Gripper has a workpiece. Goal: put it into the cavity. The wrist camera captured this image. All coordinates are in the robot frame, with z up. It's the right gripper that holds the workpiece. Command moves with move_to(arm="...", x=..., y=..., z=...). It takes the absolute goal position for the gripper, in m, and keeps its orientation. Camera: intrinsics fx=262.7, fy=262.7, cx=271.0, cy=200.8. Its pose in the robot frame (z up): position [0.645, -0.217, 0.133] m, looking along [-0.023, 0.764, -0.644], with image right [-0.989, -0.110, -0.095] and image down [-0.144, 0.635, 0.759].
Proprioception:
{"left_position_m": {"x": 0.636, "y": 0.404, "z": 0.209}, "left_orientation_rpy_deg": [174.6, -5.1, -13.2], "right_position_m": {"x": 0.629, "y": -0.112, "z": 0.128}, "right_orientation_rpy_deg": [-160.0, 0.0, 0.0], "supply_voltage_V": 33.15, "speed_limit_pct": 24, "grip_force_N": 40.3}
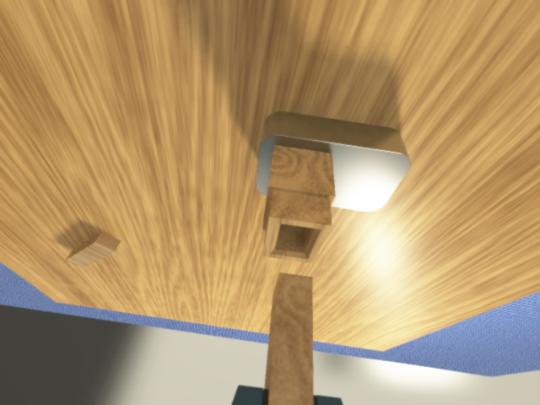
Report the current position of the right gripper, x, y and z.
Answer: {"x": 0.629, "y": -0.112, "z": 0.128}

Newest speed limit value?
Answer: 24%

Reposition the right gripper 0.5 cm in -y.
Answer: move_to(arm="right", x=0.629, y=-0.117, z=0.128)

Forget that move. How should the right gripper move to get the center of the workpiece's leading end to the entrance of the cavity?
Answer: move_to(arm="right", x=0.629, y=-0.112, z=0.107)
